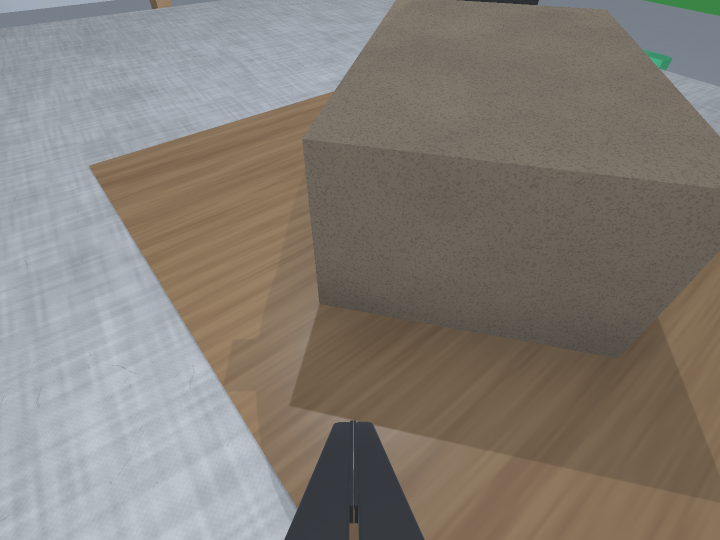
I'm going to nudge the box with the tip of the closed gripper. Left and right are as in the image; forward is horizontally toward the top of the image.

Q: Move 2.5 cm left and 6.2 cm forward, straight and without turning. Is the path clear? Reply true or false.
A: true

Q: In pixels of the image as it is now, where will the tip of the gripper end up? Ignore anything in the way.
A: (300, 294)

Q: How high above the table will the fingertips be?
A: 1.5 cm

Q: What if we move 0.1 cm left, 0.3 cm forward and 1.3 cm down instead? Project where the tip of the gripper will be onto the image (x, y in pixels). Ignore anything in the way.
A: (351, 432)

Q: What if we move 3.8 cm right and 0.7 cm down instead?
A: (456, 435)
